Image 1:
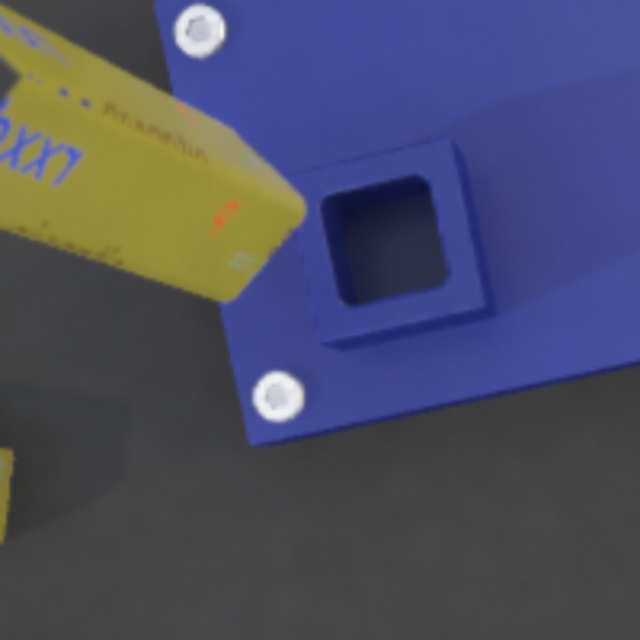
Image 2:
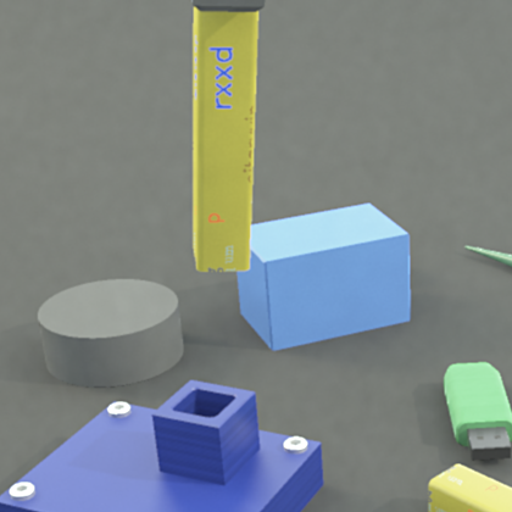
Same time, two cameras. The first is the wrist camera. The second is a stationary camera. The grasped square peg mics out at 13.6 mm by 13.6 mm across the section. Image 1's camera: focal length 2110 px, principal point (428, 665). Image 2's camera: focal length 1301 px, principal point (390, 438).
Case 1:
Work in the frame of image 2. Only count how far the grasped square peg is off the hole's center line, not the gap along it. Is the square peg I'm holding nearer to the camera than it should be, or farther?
It's nearer than it should be.
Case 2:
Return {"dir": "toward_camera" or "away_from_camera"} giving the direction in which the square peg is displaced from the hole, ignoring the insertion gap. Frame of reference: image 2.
{"dir": "toward_camera"}
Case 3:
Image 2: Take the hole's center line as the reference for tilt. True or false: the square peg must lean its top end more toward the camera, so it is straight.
False
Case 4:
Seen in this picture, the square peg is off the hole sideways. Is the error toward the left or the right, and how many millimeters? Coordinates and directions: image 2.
Toward the right, 8.6 mm
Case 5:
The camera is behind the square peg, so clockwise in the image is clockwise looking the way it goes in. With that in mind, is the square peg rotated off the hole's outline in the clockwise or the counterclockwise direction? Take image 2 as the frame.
It's rotated off in the counterclockwise direction.
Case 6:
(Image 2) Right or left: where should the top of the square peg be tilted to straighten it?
left
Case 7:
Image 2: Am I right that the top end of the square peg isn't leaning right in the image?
No
